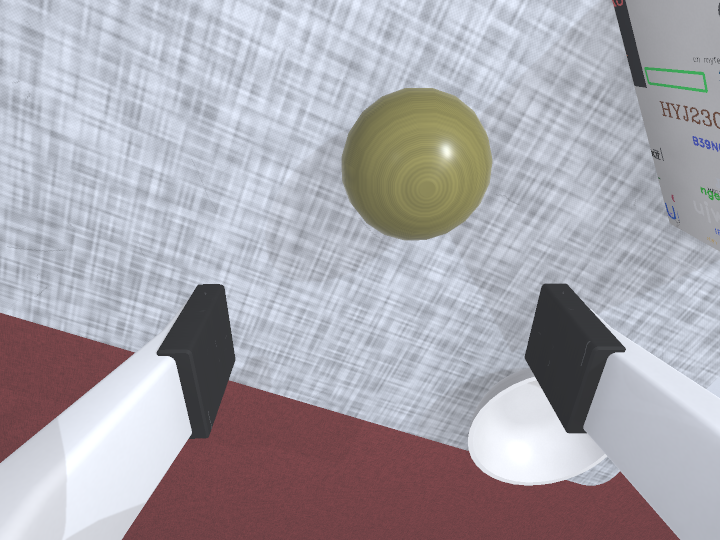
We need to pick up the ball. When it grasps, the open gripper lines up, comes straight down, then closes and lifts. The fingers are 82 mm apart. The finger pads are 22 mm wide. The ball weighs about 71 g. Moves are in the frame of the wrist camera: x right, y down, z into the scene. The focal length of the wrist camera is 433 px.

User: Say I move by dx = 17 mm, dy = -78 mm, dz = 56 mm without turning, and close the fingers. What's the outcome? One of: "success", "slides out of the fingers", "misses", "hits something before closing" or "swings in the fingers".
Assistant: success
